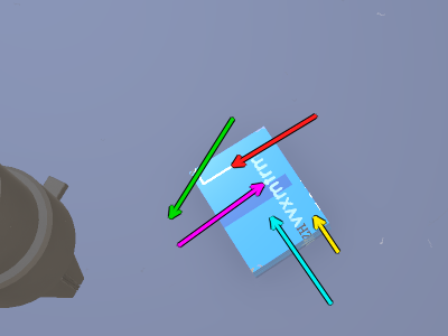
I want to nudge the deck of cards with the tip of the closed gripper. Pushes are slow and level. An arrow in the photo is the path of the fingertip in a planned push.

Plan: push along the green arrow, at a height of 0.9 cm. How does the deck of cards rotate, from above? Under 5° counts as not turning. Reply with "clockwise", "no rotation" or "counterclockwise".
counterclockwise

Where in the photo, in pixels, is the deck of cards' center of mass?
[260, 201]

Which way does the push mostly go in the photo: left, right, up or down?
down

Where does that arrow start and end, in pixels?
From [232, 119] to [170, 216]
